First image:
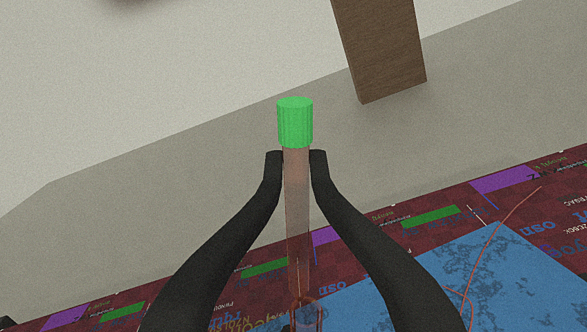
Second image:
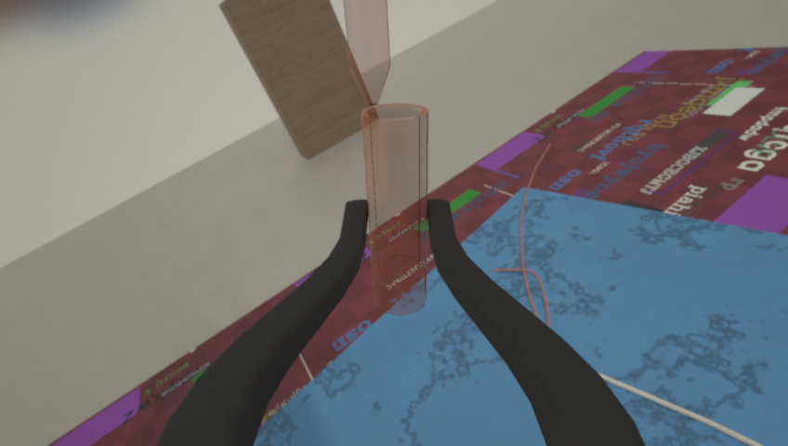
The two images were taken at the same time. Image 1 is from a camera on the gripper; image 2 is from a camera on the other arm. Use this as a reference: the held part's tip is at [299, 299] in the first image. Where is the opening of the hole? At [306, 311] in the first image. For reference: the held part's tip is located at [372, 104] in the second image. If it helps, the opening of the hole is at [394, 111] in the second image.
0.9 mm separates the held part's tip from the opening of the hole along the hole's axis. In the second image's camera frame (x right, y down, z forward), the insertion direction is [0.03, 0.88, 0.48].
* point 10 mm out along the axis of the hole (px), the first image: [306, 299]
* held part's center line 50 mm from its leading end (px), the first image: [297, 225]
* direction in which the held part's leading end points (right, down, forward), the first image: [0.02, 0.87, 0.50]
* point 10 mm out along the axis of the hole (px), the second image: [393, 69]
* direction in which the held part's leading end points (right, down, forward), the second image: [0.05, 0.90, 0.44]
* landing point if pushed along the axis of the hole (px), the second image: [373, 108]
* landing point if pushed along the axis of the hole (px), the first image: [299, 300]
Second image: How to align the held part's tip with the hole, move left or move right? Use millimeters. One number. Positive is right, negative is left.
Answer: +5.5
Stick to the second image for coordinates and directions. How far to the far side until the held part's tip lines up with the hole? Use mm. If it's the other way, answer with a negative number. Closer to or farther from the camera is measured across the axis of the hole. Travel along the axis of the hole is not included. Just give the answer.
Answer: -4.0
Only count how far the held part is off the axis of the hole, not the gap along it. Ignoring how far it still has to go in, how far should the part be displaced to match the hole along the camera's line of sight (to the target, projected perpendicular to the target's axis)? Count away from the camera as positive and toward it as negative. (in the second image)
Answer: -4.0 mm
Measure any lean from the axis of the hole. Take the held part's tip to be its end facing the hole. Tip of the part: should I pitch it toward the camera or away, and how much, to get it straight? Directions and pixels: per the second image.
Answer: Away, 3°
